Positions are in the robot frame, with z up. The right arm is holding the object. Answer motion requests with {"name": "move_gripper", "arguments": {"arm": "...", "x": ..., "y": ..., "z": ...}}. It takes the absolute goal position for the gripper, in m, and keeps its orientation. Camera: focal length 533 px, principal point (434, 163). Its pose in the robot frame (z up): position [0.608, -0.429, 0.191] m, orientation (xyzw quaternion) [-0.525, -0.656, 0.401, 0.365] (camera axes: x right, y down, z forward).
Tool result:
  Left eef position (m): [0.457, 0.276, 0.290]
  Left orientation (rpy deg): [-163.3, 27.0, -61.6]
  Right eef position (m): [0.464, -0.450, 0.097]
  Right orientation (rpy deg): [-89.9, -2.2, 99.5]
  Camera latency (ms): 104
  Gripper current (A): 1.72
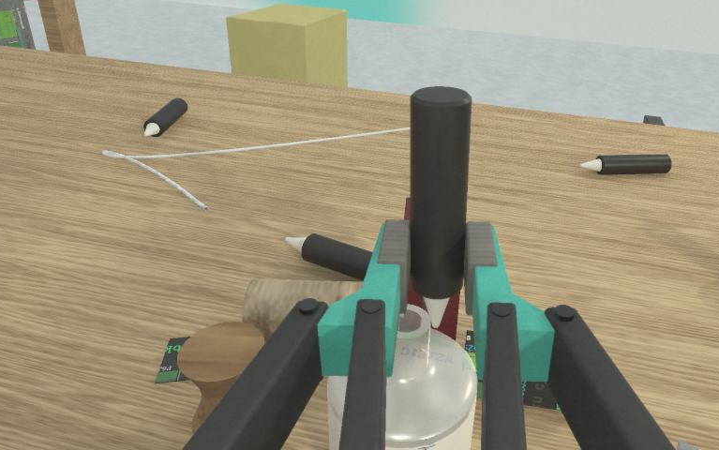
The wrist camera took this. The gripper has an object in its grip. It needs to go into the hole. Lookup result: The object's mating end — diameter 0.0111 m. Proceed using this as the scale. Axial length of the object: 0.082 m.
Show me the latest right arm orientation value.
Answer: [-89.9, -2.2, 99.5]
